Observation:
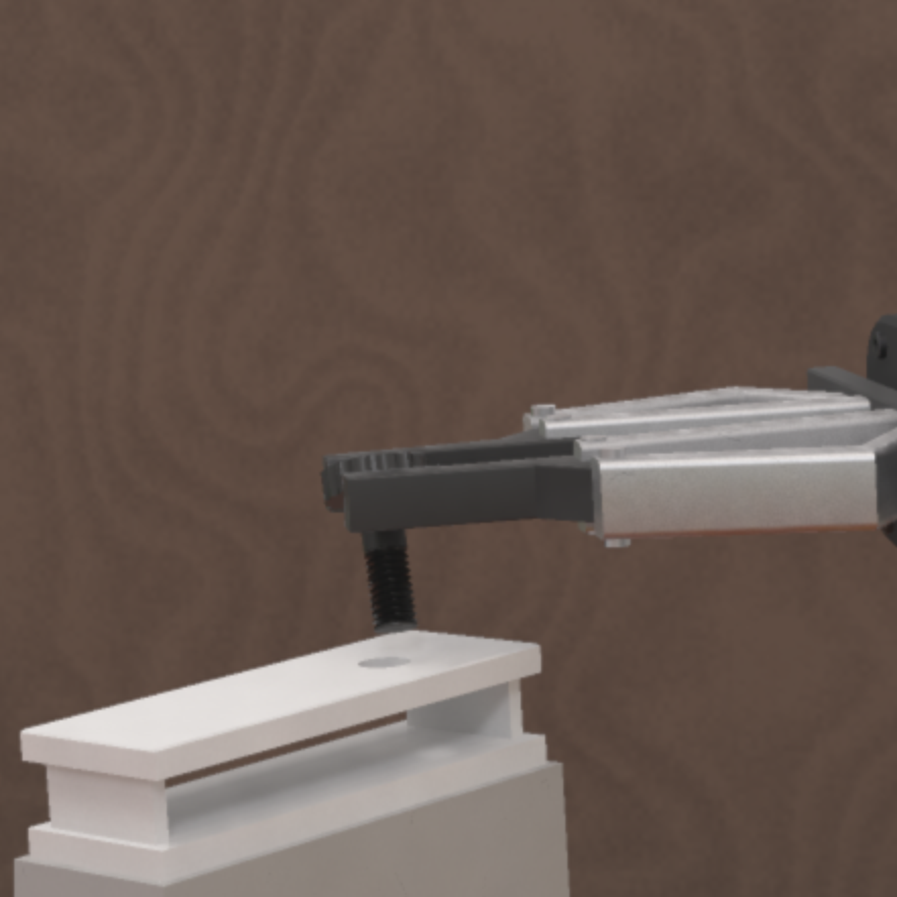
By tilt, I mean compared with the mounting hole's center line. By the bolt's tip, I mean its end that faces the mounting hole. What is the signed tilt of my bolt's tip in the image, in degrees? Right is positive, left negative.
4°
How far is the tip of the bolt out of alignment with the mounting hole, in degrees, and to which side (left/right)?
4 degrees, right
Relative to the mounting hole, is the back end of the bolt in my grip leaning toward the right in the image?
No
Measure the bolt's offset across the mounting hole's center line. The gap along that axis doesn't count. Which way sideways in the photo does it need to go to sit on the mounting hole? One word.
left
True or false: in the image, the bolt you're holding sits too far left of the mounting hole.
False
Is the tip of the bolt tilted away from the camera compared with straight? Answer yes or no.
no
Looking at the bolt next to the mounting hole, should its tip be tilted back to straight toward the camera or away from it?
Its tip should be tilted back away from the camera.
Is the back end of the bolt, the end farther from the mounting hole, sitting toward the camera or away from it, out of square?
Away from it
